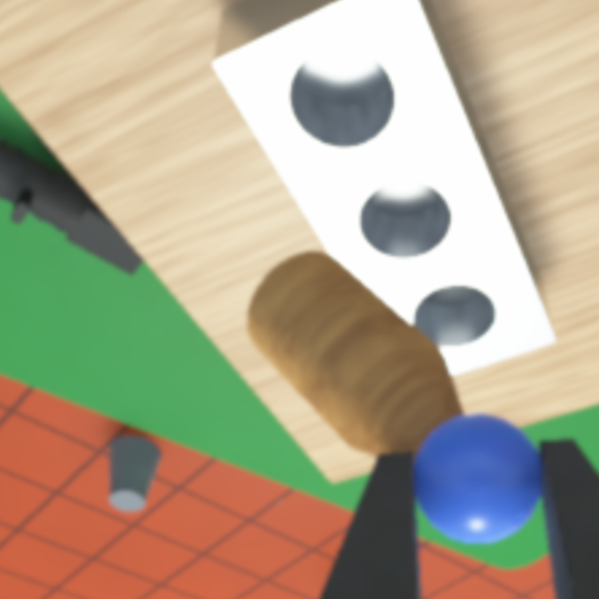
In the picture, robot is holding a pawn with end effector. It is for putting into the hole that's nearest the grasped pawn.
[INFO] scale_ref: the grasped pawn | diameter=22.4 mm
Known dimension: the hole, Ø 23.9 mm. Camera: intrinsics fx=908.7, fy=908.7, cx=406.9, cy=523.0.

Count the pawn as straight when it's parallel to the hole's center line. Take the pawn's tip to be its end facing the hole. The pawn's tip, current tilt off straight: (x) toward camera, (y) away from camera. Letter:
y
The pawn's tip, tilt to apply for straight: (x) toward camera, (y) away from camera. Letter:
x
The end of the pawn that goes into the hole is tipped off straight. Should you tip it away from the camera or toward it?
toward
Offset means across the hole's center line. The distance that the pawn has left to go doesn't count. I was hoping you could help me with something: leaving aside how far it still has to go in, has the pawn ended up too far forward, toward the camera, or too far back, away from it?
back
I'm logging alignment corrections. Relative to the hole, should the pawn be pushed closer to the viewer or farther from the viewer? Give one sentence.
It should be pushed closer to the viewer.
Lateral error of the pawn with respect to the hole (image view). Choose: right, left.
Left
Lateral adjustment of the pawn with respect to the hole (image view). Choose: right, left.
Right
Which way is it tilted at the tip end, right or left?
left
